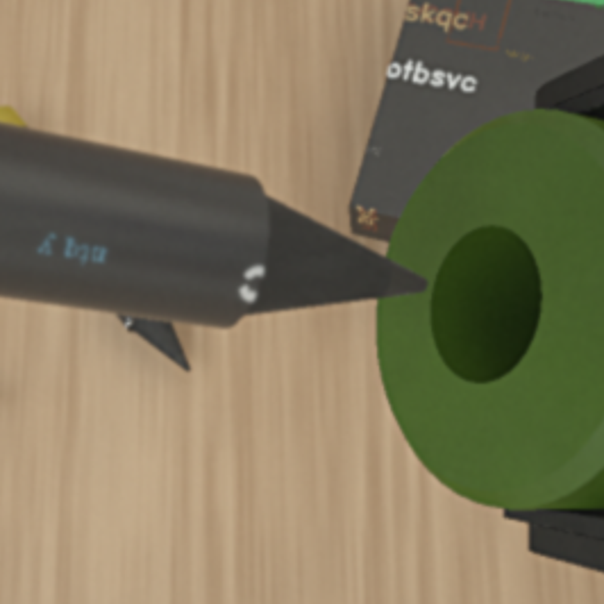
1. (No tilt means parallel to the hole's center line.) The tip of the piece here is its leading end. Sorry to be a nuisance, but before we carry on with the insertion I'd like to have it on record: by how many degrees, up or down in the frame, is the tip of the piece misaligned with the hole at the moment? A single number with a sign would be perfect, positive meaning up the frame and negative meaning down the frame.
-3°

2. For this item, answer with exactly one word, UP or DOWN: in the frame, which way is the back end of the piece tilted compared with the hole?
UP

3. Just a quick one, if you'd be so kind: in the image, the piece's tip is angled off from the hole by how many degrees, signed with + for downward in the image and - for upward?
+3°

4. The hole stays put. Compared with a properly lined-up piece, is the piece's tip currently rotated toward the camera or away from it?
The tip is rotated 4° toward the camera.

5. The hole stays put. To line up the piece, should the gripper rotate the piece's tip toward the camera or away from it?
Rotate the tip 4° away from the camera.

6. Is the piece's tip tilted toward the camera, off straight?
Yes.

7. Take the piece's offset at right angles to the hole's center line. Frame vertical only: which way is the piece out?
Toward the top

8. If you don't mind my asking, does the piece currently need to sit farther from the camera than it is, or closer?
farther

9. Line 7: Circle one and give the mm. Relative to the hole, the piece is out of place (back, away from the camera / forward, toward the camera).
Forward, toward the camera, 1.2 mm
